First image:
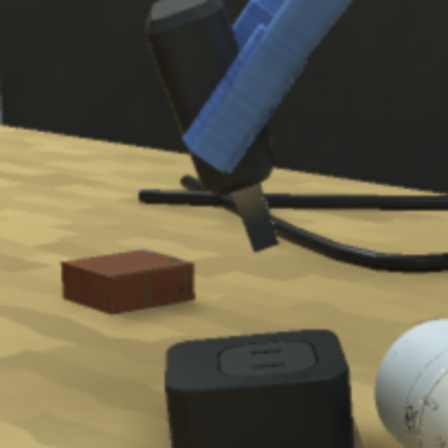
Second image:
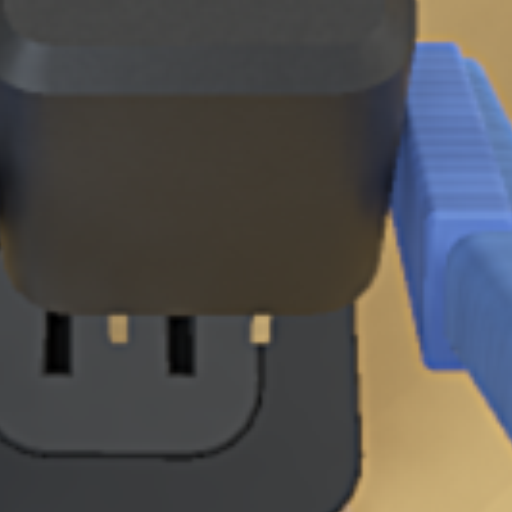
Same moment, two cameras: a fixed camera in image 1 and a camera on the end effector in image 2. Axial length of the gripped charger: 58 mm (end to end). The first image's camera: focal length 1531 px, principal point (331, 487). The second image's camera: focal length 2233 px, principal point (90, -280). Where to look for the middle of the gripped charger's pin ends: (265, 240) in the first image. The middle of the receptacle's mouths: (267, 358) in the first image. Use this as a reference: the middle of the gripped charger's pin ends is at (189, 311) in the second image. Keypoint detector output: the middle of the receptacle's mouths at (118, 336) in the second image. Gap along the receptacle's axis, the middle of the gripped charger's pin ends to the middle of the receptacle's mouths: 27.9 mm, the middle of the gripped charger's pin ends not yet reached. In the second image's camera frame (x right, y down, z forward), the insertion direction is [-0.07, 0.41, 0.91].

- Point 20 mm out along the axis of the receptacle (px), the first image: (260, 277)
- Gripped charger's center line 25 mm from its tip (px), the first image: (230, 142)
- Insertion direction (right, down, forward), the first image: [0.07, 0.93, 0.35]
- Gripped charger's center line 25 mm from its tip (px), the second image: (190, 183)
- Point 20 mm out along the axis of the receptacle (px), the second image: (136, 302)
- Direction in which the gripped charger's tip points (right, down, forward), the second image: [0.03, 0.63, 0.78]
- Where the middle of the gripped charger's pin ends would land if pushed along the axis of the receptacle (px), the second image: (158, 358)
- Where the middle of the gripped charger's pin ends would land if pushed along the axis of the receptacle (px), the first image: (275, 352)

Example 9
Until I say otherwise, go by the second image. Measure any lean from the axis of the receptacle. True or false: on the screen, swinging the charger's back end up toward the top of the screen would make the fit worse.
True

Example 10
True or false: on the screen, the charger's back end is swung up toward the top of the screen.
True

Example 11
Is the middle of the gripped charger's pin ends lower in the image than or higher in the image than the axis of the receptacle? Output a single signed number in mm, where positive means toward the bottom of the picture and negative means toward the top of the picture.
2.1

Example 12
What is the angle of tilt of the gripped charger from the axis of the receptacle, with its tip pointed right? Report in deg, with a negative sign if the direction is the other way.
6
